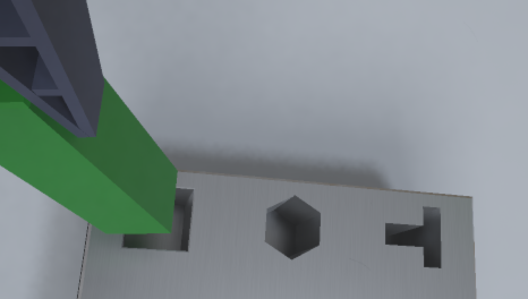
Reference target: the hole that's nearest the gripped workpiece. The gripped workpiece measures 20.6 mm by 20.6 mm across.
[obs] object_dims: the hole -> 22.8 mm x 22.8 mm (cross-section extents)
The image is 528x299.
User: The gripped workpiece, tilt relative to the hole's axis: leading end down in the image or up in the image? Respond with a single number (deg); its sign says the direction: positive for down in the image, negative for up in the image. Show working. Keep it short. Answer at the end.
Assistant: Leading end at [143, 202]
50 mm back along its center line: [84, 148]
If it were straight, that would be at [148, 170]
The difference has a component of 20.3 px up in the image
At about 3.92 px/mm, that's 20.3 / 3.92 = 5.2 mm
Its top leans asin(5.2 / 50) = 6° that way, so its leading end points down in the image
Answer: 6

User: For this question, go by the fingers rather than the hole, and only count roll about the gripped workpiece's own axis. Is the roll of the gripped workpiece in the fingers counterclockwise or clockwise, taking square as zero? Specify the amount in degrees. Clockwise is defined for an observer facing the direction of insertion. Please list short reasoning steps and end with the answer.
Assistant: Across its leading end, its midline runs from [139, 231] to [146, 174]
Square in the fingers, that would run from [139, 231] to [146, 174]
So it's rolled about 0°
Answer: 0 deg

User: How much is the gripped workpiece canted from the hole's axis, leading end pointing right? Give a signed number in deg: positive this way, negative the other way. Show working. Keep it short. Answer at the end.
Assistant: Leading end at [143, 202]
50 mm back along its center line: [84, 148]
If it were straight, that would be at [148, 170]
The difference has a component of 66.2 px left
At about 4.2 px/mm, that's 66.2 / 4.2 = 15.8 mm
Its top leans asin(15.8 / 50) = 18° that way, so its leading end points right
Answer: 18

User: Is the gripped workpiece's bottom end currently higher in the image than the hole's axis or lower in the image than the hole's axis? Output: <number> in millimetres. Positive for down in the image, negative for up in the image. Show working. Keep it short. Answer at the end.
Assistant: Leading end at [143, 202], hole at [159, 217]
Gap along the axis ≈ 28.8 mm
Pushed straight in, it lands at [141, 214]
Its miss has a component of 1.7 px up in the image
Scale that way ≈ 2.77 px/mm
Offset = 1.7 / 2.77 = 0.6 mm
Answer: -0.6

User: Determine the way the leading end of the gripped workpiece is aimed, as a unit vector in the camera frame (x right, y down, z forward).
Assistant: [0.02, 0.40, 0.92]

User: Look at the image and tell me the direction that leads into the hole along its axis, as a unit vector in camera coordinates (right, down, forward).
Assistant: [-0.30, 0.29, 0.91]

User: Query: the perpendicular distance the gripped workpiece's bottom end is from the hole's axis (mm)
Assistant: 6.4 mm
